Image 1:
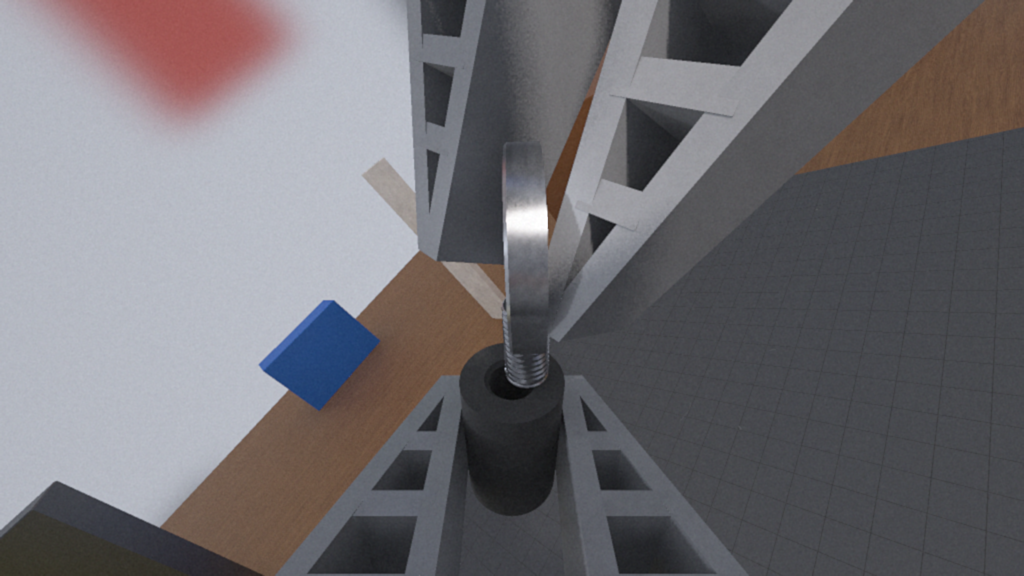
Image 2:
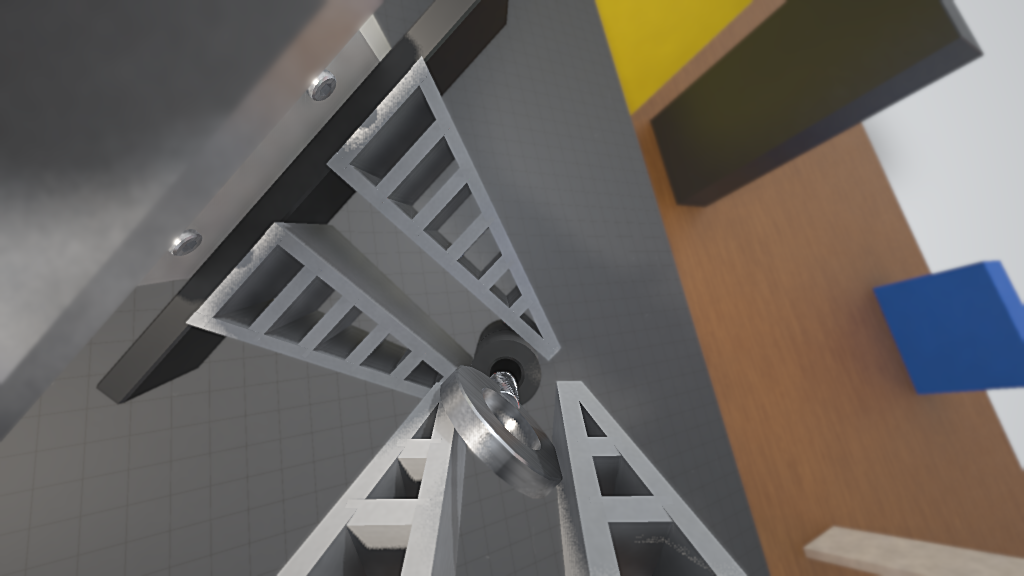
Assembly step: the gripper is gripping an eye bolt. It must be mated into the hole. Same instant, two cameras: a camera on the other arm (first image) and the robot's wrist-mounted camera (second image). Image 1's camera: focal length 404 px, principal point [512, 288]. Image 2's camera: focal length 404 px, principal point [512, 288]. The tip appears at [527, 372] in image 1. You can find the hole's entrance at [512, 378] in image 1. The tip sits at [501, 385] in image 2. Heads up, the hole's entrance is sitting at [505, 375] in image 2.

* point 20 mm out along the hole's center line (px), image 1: [512, 251]
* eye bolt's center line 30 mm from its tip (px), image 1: [522, 153]
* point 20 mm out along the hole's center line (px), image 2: [505, 417]
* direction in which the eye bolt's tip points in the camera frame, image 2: [-0.04, -0.08, 1.00]
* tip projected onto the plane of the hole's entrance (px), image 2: [501, 385]
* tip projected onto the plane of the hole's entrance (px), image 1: [527, 373]
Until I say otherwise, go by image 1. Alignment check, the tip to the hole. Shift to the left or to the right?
left
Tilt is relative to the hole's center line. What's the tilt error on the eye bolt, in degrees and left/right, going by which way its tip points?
2.1° right
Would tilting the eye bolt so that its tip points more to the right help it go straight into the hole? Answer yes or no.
no
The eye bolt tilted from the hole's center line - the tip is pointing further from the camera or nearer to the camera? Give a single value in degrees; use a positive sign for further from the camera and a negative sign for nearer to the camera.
+0.3
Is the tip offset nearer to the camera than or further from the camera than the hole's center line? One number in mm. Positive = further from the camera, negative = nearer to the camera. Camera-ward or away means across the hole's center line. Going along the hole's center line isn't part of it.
+0.9
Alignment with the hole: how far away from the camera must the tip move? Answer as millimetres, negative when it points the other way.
-0.9
